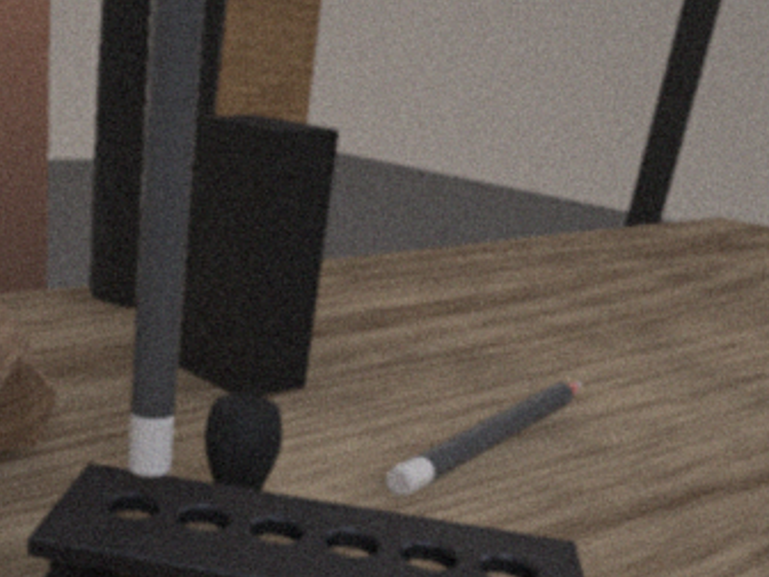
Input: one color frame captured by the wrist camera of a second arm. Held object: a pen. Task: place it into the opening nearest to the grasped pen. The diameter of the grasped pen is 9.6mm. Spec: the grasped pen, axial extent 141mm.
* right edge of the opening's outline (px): (158, 506)
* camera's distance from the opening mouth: 22.6 cm

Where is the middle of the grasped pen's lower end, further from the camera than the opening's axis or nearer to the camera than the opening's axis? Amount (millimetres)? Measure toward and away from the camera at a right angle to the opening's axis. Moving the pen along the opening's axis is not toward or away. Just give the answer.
0 mm

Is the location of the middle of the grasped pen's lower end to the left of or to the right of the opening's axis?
right

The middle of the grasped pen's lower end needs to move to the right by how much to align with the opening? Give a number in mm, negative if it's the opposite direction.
-3
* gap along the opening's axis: 9 mm
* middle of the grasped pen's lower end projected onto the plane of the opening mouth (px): (146, 505)
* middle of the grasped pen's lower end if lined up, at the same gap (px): (135, 470)
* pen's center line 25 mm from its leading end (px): (155, 362)
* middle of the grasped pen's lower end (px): (148, 470)
